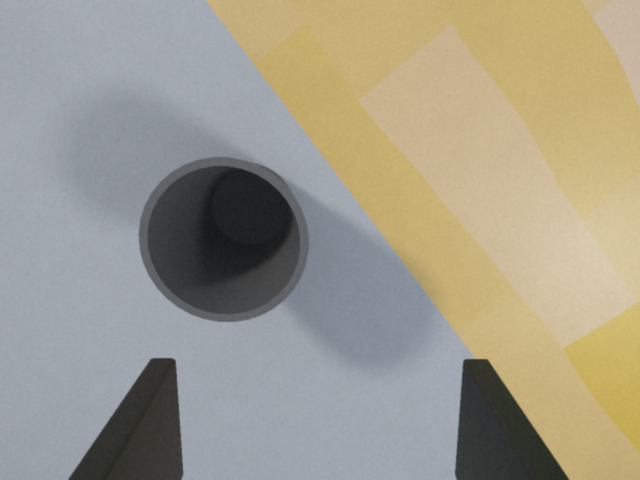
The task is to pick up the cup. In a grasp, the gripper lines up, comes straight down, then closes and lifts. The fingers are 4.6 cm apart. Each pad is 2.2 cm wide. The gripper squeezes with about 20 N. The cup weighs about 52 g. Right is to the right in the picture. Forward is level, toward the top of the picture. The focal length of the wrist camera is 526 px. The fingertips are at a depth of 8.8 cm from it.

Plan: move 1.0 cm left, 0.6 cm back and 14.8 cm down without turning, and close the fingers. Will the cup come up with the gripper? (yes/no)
yes

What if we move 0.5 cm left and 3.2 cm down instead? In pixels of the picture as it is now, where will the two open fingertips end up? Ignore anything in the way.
(196, 335) and (399, 336)

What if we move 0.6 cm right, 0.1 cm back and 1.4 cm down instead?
(233, 377) and (471, 378)
